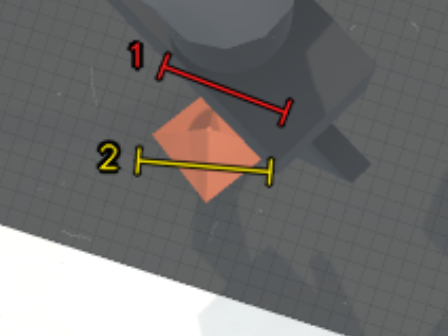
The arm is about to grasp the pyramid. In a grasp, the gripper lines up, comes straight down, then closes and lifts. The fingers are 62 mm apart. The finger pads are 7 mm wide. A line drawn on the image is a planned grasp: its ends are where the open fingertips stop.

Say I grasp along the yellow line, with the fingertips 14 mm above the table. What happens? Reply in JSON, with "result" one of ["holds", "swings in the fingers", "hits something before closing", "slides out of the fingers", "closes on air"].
{"result": "slides out of the fingers"}
